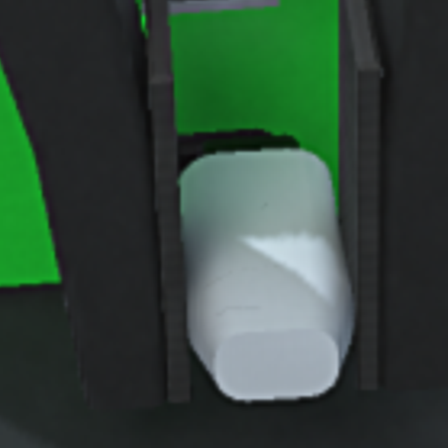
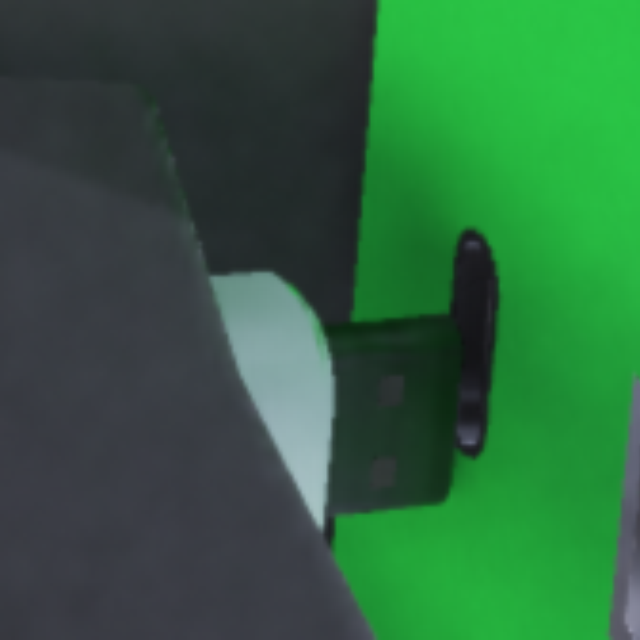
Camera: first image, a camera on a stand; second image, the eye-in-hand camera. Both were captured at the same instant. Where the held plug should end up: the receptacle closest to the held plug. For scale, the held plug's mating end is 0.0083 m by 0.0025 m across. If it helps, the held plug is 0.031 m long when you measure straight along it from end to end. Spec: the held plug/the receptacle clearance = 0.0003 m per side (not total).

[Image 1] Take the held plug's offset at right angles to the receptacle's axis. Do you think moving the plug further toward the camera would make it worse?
Yes

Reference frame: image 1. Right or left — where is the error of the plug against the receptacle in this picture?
Right
